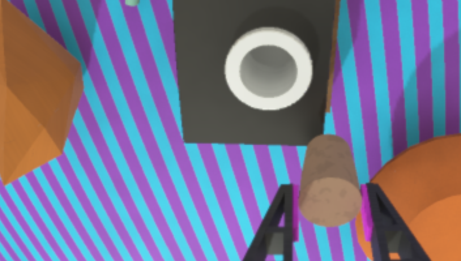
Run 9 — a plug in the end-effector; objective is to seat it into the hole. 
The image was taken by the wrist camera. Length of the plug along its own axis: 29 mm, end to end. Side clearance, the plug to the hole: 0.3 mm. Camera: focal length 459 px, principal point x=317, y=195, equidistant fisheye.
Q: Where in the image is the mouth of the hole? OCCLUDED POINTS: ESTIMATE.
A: x=268, y=72
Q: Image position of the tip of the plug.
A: x=328, y=153
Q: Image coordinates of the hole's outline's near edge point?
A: x=267, y=44
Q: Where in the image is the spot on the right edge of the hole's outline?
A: x=297, y=71
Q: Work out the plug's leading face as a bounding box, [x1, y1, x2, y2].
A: [305, 133, 350, 171]
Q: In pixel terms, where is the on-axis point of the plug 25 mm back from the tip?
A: x=329, y=196
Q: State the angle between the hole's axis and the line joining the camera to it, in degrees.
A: 23.1°
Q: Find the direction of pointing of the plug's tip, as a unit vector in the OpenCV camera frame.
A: [0.00, -0.62, 0.78]
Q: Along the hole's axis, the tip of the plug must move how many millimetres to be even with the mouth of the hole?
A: 3.1 mm
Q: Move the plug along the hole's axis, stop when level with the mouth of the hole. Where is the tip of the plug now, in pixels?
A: x=327, y=148
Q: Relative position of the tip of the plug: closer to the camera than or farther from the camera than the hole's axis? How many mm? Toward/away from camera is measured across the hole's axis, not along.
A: farther, 30.8 mm
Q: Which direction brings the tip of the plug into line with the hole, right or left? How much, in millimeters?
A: left, 20.5 mm
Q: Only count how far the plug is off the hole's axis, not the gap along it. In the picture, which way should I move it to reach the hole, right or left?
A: left
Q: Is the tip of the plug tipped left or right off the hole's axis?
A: right
